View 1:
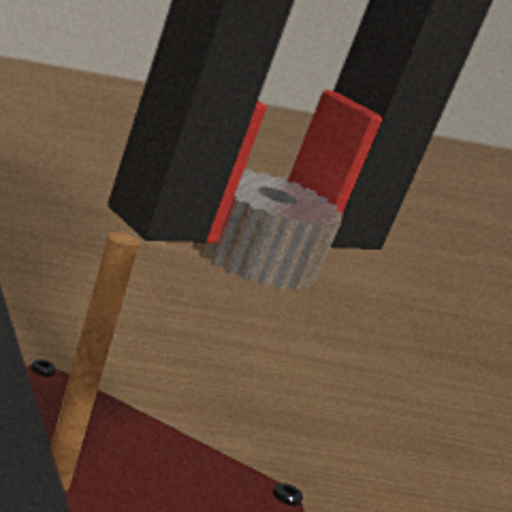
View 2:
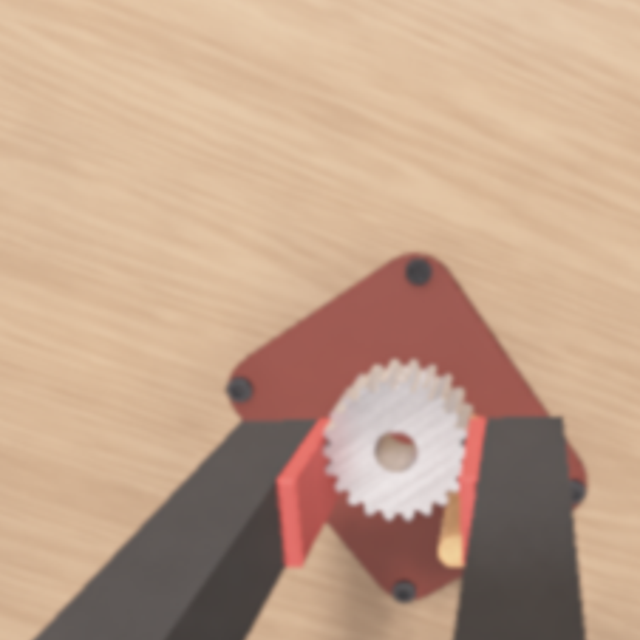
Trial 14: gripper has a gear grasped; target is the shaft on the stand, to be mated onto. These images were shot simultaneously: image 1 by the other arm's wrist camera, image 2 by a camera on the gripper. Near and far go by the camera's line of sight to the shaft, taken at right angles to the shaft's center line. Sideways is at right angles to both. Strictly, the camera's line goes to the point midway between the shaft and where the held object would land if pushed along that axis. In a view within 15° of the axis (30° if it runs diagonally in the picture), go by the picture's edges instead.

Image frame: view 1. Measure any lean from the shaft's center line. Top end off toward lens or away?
toward
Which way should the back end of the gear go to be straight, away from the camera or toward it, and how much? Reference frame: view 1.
Away from the camera, 1.8 degrees.
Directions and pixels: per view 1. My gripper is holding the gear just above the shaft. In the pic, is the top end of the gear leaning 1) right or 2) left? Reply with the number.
1
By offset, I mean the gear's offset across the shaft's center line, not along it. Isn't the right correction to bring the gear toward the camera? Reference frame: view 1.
No
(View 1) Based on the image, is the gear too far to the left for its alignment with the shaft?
No
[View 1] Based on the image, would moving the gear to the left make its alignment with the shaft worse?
No
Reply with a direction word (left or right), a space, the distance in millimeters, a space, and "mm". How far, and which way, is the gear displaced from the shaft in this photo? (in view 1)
right 24 mm
